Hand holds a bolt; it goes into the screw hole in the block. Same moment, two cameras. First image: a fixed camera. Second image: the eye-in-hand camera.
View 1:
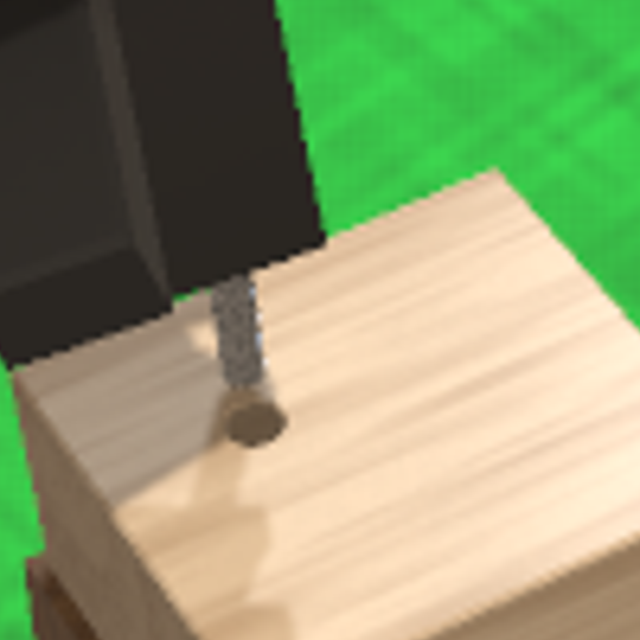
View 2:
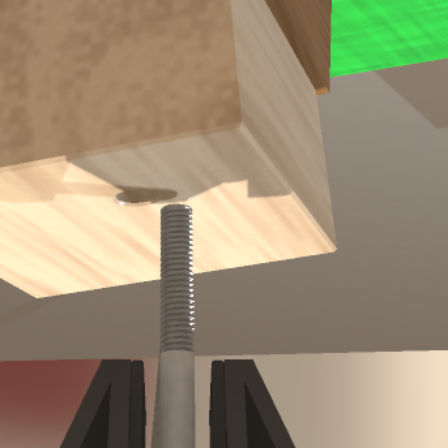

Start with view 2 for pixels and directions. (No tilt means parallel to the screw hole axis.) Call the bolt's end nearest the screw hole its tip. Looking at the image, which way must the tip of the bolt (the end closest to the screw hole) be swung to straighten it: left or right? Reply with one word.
left
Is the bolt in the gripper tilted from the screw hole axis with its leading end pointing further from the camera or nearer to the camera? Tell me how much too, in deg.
0°
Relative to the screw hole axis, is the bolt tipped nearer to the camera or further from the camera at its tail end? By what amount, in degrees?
0°
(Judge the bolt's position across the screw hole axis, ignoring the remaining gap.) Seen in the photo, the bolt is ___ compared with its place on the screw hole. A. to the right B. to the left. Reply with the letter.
A
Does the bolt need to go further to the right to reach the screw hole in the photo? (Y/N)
N
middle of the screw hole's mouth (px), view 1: (254, 422)
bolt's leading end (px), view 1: (243, 372)
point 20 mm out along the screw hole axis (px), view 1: (221, 192)
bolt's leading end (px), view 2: (176, 209)
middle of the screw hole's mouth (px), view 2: (137, 198)
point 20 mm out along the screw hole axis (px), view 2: (147, 432)
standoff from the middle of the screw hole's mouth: 1 mm
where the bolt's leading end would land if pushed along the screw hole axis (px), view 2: (175, 196)
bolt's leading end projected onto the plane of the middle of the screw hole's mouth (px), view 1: (245, 385)
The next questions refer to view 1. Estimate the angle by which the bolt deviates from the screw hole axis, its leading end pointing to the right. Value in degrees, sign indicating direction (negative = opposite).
0
